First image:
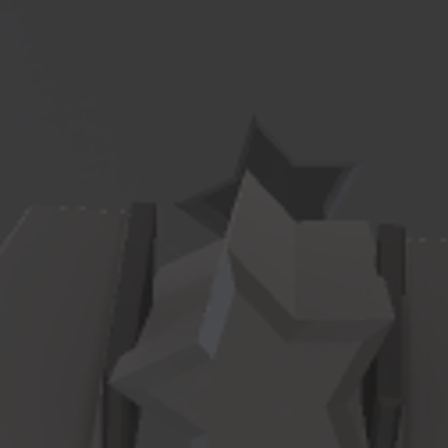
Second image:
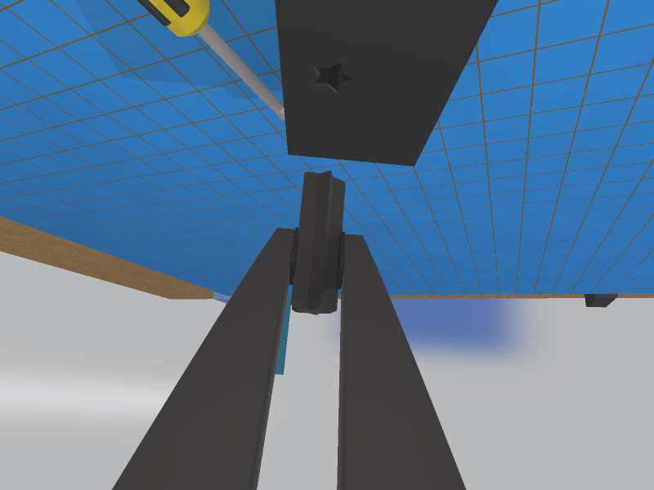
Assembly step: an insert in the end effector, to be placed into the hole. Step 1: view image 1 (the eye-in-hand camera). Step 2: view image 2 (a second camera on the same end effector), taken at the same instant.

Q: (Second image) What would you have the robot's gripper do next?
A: It's lined up and straight, so push it straight in.
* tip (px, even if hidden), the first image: (271, 275)
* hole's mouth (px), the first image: (275, 213)
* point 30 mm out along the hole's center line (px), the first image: (273, 255)
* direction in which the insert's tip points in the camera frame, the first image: [0.00, -0.15, 0.99]
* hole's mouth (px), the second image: (331, 77)
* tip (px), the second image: (323, 177)
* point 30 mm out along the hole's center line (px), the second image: (325, 148)
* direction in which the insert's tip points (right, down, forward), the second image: [0.07, -0.94, 0.32]
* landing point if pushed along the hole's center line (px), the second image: (332, 77)
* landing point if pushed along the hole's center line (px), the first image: (275, 214)

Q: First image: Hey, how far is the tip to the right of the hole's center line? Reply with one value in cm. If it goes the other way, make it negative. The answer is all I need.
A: 0.0
